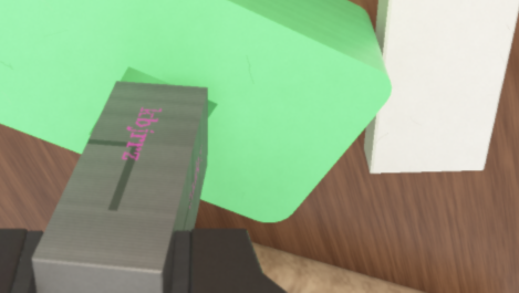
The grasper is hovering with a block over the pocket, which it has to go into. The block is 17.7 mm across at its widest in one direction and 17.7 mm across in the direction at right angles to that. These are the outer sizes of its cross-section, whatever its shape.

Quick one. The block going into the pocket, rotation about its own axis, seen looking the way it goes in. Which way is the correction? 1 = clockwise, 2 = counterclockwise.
1

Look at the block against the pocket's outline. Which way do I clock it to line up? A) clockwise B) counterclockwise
A

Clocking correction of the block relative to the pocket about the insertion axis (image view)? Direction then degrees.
CW 28.1 deg

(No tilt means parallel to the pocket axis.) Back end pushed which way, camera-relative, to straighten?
Away from the camera.

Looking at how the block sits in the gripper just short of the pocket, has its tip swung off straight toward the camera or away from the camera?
Its tip has swung 6.1° away from the camera.

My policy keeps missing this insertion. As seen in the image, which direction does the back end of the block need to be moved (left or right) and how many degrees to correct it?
Right, 7.8 degrees

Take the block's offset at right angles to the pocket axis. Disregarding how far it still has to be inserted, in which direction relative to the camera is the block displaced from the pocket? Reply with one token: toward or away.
toward

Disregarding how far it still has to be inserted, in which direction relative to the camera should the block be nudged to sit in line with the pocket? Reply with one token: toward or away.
away

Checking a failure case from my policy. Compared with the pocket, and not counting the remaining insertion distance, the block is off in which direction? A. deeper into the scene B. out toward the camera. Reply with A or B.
B

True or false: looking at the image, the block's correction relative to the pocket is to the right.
False

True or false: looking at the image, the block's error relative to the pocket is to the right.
True
